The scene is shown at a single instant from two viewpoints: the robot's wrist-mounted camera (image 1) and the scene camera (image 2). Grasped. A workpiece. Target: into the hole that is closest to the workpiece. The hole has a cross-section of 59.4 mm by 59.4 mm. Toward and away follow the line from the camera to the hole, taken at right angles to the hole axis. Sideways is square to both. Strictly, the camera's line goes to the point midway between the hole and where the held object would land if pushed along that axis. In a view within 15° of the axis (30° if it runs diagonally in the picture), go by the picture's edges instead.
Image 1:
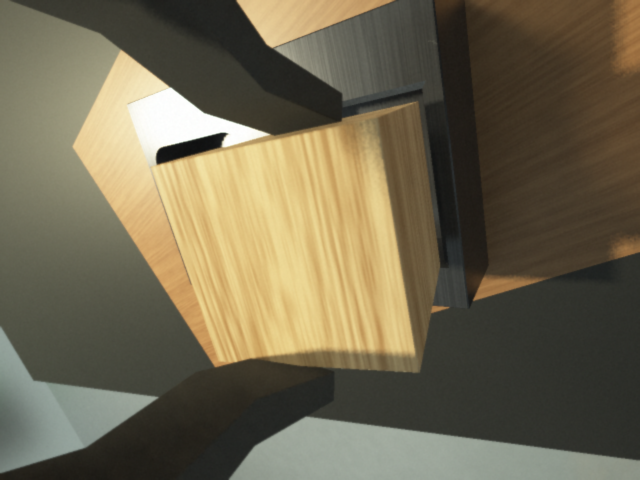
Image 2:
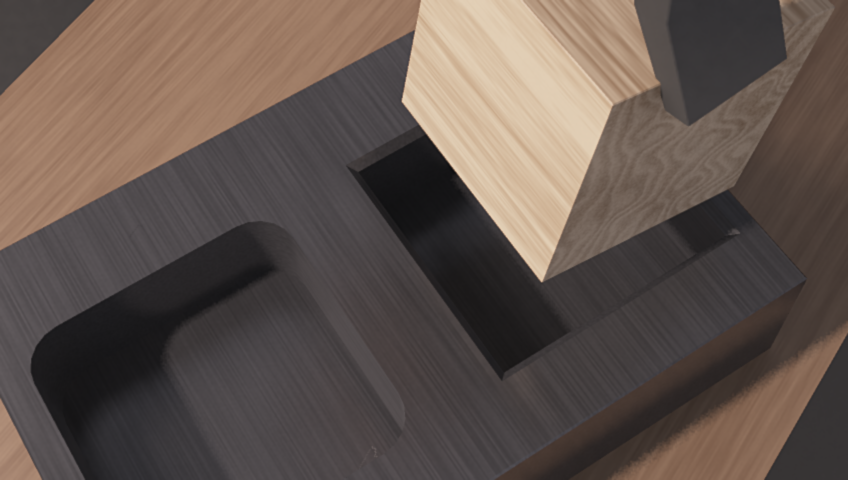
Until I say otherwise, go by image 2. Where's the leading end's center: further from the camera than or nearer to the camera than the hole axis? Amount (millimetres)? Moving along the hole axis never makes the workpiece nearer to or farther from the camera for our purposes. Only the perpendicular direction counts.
4.9 mm further
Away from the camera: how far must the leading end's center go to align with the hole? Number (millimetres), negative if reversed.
-4.9
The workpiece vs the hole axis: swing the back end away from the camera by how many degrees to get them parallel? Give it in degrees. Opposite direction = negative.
-7.6
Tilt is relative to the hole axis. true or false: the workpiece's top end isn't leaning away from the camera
false
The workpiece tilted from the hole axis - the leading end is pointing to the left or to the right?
Left
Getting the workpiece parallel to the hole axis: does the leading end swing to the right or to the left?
Right
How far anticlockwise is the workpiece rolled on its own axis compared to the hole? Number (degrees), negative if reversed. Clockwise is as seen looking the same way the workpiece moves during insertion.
0.0
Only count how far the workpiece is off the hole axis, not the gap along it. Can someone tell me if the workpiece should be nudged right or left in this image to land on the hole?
It should be nudged left.
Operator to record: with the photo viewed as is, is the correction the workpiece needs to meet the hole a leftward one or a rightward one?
Leftward
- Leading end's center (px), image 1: [350, 199]
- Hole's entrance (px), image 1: [354, 189]
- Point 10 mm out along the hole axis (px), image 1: [341, 196]
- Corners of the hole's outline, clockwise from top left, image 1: [275, 123], [420, 88], [442, 262], [308, 259]
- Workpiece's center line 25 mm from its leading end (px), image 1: [325, 223]
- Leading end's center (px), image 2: [567, 144]
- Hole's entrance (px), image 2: [538, 198]
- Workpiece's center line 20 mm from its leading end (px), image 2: [590, 82]
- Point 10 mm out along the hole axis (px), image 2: [541, 175]
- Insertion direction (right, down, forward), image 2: [0.03, 0.47, 0.88]
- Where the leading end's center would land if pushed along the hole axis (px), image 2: [562, 182]
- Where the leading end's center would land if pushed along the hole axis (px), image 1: [370, 186]
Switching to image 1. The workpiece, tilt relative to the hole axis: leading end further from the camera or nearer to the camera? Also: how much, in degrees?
10.5° further
